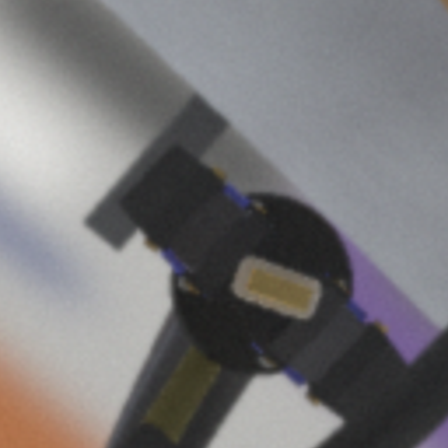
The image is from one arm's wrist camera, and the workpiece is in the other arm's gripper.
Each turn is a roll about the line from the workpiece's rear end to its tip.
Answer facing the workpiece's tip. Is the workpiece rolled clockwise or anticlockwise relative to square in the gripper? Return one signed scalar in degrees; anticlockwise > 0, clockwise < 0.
23

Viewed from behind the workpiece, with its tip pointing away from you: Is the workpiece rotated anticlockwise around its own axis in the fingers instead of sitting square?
no

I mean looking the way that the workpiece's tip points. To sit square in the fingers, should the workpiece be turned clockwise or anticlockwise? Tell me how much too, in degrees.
anticlockwise, 23°

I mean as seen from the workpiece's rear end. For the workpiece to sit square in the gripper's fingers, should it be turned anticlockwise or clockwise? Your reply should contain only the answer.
anticlockwise

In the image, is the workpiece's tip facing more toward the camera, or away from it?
toward
